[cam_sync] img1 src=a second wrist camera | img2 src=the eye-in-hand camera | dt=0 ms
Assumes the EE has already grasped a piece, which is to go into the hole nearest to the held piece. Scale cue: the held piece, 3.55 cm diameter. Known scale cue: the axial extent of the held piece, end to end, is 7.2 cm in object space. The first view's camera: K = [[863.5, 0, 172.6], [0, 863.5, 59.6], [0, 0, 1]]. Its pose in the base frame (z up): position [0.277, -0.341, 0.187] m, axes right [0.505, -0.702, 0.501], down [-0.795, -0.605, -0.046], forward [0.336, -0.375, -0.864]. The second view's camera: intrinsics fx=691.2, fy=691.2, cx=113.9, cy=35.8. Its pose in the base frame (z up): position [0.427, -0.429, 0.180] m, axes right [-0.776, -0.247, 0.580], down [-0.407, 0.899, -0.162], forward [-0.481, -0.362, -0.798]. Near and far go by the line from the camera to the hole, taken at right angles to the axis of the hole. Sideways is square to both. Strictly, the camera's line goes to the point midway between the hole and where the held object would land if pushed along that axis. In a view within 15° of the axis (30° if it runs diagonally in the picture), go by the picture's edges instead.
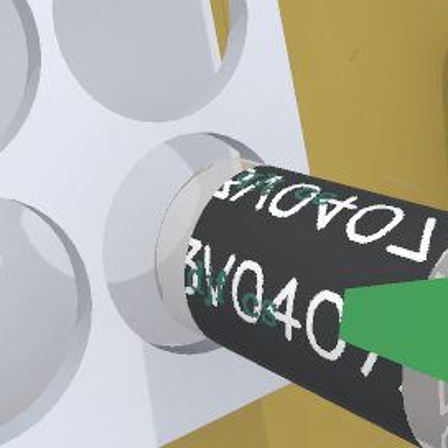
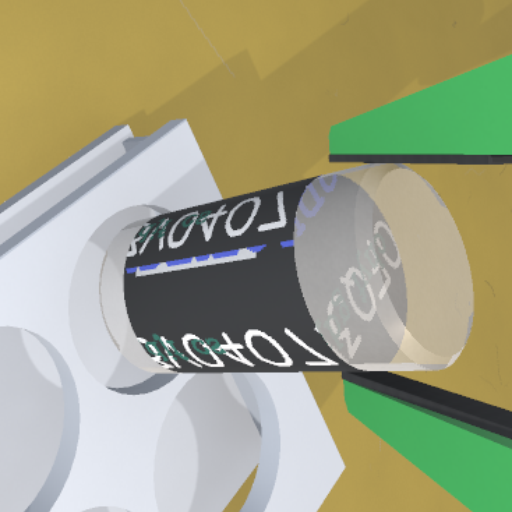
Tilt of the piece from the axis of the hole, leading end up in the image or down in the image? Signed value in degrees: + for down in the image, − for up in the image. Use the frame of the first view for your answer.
-4.7
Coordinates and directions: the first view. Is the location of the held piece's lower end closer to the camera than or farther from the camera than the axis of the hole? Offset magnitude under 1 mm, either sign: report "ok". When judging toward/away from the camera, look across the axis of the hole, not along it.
farther
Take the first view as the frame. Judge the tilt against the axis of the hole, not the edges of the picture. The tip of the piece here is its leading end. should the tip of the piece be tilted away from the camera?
yes
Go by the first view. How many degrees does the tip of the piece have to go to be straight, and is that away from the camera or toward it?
11.4°, away from the camera
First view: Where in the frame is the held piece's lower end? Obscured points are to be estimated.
[216, 241]
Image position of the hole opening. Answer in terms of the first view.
[201, 242]
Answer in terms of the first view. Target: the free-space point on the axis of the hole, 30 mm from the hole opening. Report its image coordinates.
[291, 265]
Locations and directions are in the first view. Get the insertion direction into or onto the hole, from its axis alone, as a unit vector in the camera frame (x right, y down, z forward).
[-0.50, 0.05, 0.86]
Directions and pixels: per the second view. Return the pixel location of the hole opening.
[144, 296]
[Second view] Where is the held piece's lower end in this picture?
[150, 293]
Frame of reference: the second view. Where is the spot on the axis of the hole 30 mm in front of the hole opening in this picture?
[229, 315]
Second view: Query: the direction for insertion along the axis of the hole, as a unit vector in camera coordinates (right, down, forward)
[-0.58, 0.16, 0.80]
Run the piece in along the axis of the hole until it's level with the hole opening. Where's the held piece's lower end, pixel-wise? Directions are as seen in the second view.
[141, 291]
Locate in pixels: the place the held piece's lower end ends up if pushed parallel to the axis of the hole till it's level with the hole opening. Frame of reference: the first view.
[207, 239]
